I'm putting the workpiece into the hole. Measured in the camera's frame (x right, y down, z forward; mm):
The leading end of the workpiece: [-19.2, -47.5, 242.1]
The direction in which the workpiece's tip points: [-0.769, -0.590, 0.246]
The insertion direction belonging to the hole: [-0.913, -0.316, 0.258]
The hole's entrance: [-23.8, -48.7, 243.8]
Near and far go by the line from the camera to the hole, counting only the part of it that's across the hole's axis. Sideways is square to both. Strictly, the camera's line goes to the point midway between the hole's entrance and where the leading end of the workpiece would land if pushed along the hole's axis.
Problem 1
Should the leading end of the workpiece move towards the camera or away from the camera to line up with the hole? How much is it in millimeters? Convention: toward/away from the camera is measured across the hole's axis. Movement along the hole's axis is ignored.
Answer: 0 mm

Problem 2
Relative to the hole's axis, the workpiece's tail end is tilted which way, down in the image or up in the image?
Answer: down

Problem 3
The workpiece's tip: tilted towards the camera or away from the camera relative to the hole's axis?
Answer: away

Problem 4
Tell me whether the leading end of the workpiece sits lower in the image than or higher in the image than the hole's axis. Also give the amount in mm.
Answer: 0 mm
